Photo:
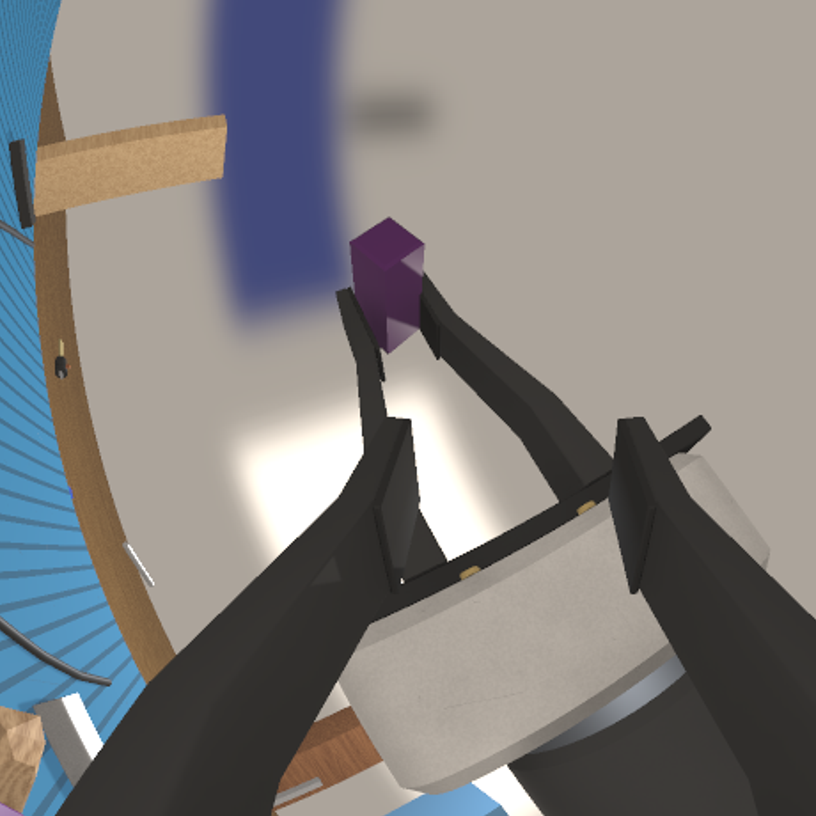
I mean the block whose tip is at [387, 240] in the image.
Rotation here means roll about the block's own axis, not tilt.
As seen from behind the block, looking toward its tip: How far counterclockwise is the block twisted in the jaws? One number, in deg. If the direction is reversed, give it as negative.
-20
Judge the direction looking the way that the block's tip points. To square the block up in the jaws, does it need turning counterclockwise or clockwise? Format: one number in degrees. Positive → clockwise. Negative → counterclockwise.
-20
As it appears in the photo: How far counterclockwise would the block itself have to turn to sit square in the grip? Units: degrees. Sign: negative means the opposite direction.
-20
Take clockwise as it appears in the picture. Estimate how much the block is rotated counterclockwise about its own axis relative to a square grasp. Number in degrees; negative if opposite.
20
